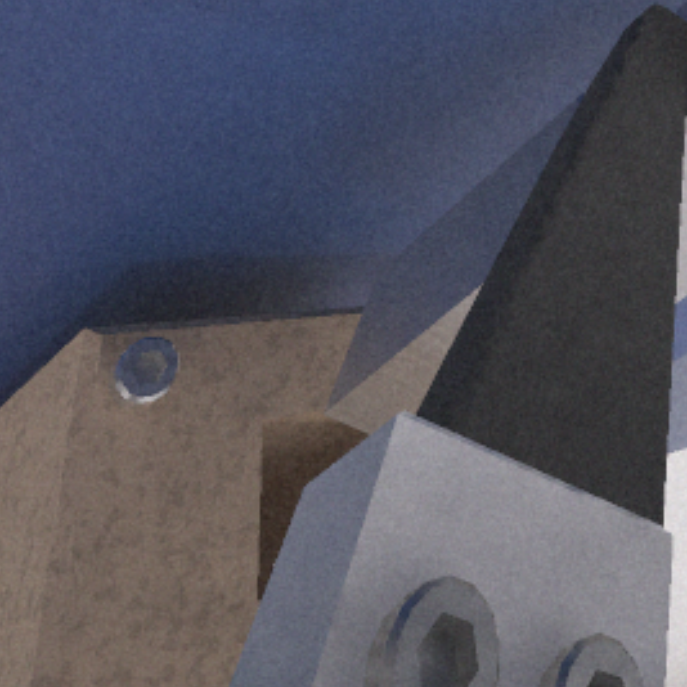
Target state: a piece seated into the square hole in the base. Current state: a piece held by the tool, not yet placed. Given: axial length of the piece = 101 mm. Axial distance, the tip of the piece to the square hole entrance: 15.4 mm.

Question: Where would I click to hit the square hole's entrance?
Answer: (331, 489)
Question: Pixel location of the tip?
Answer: (411, 365)
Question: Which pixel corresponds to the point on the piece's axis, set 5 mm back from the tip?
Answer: (437, 345)
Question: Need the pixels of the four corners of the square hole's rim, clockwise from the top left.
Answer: (262, 420), (391, 399), (399, 559), (257, 601)
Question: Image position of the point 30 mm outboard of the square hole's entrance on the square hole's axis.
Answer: (492, 379)
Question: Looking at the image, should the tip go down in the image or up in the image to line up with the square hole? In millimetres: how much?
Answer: down, 5.8 mm
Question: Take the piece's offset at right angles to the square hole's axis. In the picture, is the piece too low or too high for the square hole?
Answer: It's too high in the picture.
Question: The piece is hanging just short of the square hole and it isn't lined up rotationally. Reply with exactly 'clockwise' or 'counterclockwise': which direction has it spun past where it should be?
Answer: clockwise
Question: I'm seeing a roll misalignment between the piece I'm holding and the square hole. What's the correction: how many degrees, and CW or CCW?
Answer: 27° CCW
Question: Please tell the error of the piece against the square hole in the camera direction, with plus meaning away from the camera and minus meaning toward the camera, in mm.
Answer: +3.2 mm
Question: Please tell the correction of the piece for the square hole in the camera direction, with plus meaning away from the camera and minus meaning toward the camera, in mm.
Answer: -3.2 mm
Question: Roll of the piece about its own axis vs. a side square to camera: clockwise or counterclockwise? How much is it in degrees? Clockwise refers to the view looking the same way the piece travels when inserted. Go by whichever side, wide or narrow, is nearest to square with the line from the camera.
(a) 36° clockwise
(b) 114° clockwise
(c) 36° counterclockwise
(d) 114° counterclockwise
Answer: c
